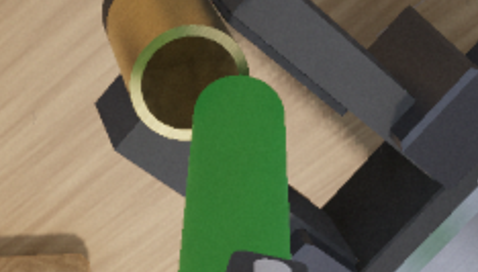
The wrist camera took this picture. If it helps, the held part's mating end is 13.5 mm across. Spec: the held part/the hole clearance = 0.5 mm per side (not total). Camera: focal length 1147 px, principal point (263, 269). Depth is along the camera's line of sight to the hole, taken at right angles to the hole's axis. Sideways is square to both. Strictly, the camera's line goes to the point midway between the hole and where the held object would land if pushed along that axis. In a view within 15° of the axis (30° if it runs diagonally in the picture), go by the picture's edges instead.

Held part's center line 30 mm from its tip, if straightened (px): (293, 211)
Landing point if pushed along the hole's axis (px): (236, 112)
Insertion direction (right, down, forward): [-0.24, -0.51, 0.83]
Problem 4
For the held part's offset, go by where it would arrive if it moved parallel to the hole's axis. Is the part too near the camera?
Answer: No
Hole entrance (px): (190, 83)
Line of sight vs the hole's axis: 24 deg
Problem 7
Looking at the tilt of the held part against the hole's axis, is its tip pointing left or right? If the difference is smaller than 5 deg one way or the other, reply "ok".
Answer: Right
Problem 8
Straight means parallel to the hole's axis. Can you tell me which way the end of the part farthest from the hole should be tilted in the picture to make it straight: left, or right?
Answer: Right
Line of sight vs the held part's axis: 28 deg
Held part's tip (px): (239, 116)
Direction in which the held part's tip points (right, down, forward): [0.00, -0.58, 0.82]
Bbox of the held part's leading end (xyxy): [193, 75, 284, 156]
